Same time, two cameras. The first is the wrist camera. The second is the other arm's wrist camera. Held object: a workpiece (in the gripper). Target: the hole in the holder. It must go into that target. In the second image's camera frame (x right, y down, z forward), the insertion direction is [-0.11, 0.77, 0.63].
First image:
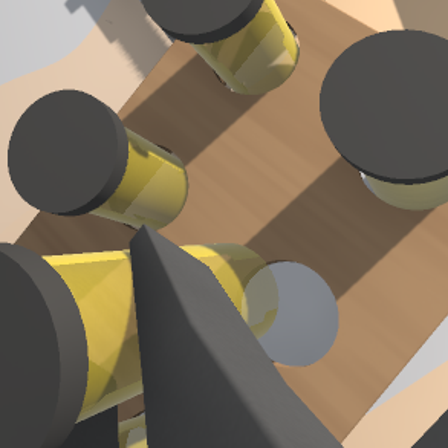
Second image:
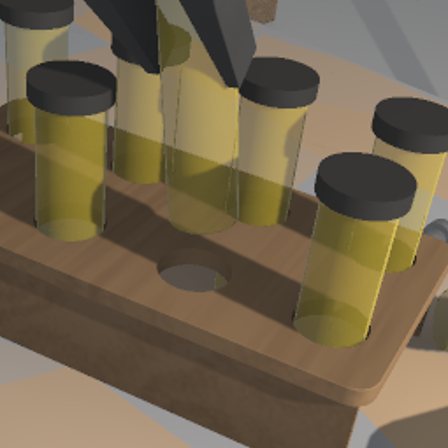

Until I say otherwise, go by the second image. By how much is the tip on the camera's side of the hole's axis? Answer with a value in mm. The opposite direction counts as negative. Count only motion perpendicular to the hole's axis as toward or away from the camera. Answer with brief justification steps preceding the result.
Tip at (203, 219), hole at (194, 269)
Gap along the axis ≈ 14.0 mm
Pushed straight in, it lands at (199, 252)
Its miss has a component of 17.5 px away from the camera
Scale that way ≈ 1.59 px/mm
Offset = 17.5 / 1.59 = 11.0 mm
Final answer: -11.0
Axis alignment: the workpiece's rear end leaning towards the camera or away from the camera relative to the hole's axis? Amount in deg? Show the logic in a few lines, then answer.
Tip at (203, 219)
50 mm back along its center line: (198, 77)
If it were straight, that would be at (220, 82)
The difference has a component of 3.7 px away from the camera
At about 1.29 px/mm, that's 3.7 / 1.29 = 2.9 mm
Its rear end leans asin(2.9 / 50) = 3° that way, so its tip points towards the camera
Final answer: Away, 3°
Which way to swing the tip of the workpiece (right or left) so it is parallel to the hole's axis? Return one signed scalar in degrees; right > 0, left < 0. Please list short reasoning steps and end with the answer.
Tip at (203, 219)
50 mm back along its center line: (198, 77)
If it were straight, that would be at (220, 82)
The difference has a component of 21.5 px left
At about 3.2 px/mm, that's 21.5 / 3.2 = 6.7 mm
Its rear end leans asin(6.7 / 50) = 8° that way, so its tip points right
Final answer: -8
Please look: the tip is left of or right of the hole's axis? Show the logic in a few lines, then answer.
Tip at (203, 219), hole at (194, 269)
Gap along the axis ≈ 14.0 mm
Pushed straight in, it lands at (199, 252)
Its miss has a component of 3.1 px right
Scale that way ≈ 2.84 px/mm
Offset = 3.1 / 2.84 = 1.1 mm
Final answer: Right
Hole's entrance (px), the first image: (285, 312)
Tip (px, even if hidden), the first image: (231, 292)
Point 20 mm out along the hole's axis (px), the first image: (268, 312)
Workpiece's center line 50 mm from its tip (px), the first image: (139, 315)
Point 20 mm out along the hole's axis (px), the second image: (200, 220)
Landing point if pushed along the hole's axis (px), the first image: (245, 294)
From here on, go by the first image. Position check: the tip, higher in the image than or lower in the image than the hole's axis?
Higher
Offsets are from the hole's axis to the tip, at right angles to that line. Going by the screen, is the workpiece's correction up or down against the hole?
The correction is down on the screen.
